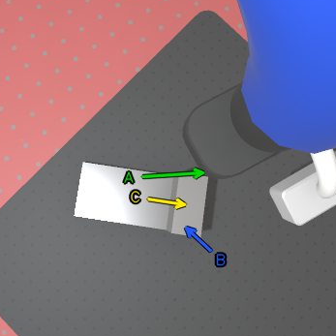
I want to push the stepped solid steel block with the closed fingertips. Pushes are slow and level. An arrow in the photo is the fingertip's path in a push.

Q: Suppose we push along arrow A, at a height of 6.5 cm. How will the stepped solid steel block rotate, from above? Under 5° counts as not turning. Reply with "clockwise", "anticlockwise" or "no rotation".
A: clockwise
